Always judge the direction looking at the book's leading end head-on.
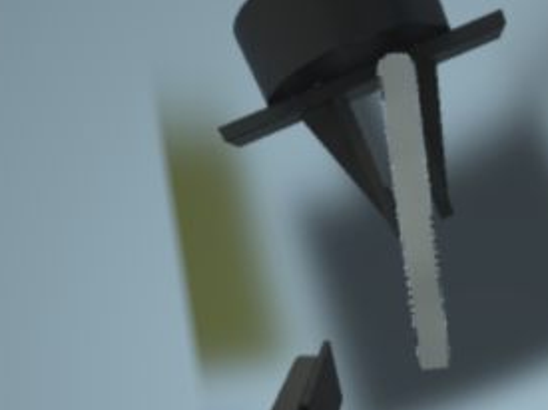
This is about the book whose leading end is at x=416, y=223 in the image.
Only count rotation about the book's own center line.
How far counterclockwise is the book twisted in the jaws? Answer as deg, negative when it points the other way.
-16
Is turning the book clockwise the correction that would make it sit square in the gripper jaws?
no
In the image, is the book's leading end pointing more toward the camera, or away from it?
toward
